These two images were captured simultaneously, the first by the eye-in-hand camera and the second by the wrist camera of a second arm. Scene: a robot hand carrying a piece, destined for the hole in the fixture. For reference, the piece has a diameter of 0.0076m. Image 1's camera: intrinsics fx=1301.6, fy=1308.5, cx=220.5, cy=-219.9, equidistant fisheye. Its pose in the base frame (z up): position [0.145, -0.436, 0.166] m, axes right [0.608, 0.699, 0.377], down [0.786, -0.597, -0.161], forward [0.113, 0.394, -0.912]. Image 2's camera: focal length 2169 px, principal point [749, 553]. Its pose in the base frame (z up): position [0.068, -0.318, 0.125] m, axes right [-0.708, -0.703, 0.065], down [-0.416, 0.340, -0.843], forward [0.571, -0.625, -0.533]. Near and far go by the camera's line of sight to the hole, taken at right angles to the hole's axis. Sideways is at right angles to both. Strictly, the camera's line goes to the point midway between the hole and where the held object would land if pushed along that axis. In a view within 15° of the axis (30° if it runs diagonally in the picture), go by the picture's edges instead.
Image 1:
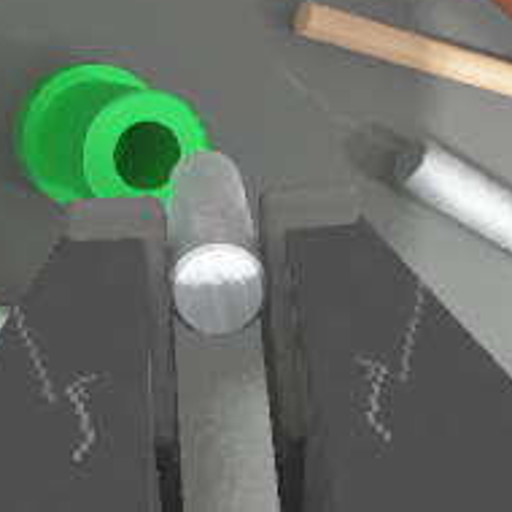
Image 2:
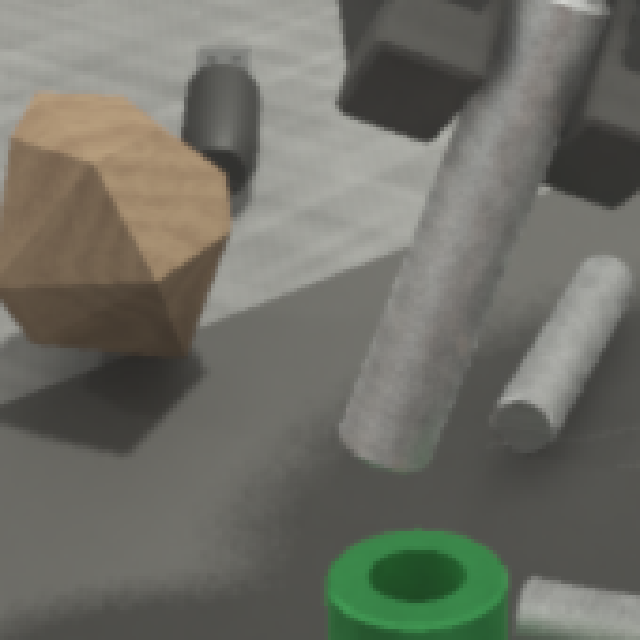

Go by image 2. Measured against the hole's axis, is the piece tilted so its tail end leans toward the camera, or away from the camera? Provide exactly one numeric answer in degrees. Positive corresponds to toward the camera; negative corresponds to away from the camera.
-3

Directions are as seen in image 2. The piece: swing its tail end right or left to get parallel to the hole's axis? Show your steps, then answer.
Leading end at [382, 450]
30 mm back along its center line: [513, 115]
If it were straight, that would be at [372, 97]
The difference has a component of 141.2 px right
At about 13.58 px/mm, that's 141.2 / 13.58 = 10.4 mm
Its tail end leans asin(10.4 / 30) = 20° that way, so its leading end points left
Answer: Left

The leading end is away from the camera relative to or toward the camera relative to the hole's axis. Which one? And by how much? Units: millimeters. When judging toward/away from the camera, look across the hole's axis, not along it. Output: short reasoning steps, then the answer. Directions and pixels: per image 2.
Image 2: leading end at [382, 450], hole at [417, 575]
Image 1: leading end at [205, 184], hole at [147, 155]
Let g be the gap along the axis, d the offset away from image 2's camera, and s the offset to the right in image 2
s ≈ -2.6 mm
In image 2 it looks 10.2 mm out along the axis: 0.84 g + 0.55 d = 10.2
In image 1 it looks 1.0 mm across the axis (down is positive): 0.92 d + 0.4 s = 1.0
Solving: g = 10.7 mm, d = 2.2 mm
Answer: Away, 2.2 mm

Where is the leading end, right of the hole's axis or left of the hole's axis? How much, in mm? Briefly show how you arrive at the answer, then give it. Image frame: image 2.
Leading end at [382, 450], hole at [417, 575]
Gap along the axis ≈ 10.8 mm
Pushed straight in, it lands at [385, 561]
Its miss has a component of 31.2 px left
Scale that way ≈ 12.18 px/mm
Offset = 31.2 / 12.18 = 2.6 mm
Answer: Left, 2.6 mm

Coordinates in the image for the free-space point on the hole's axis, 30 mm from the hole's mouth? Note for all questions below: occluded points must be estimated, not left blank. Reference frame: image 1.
[254, 189]

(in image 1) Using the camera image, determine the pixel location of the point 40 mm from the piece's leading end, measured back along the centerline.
[218, 290]

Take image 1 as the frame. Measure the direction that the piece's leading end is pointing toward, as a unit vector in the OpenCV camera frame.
[-0.04, 0.10, 0.99]

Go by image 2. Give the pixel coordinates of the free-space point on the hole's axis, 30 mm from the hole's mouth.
[410, 244]

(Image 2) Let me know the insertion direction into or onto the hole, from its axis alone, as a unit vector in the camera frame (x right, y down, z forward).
[-0.07, 0.84, 0.53]

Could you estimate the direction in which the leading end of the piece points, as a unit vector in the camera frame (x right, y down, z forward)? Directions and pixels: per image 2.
[-0.40, 0.82, 0.40]

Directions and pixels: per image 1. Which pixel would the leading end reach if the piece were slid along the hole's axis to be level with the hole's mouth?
[170, 172]

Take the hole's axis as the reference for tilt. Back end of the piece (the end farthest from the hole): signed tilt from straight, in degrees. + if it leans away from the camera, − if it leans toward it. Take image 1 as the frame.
-18°

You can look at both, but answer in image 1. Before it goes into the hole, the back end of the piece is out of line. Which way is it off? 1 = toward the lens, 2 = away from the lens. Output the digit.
1
